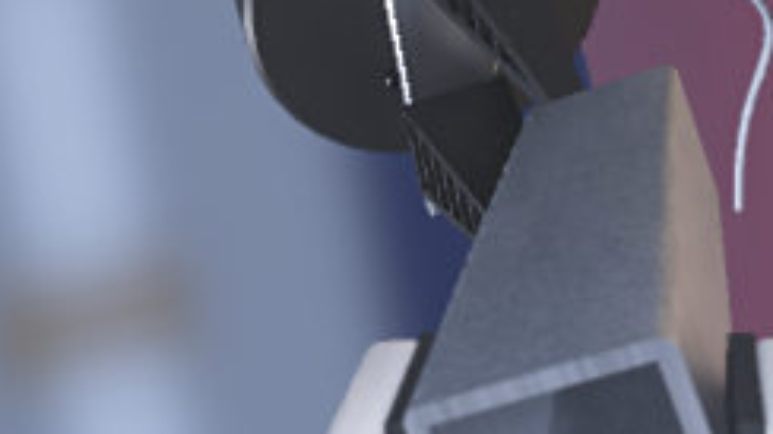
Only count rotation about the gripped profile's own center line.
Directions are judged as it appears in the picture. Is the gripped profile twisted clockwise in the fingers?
no
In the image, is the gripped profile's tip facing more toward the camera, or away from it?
away
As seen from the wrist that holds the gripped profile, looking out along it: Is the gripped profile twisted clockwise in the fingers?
no
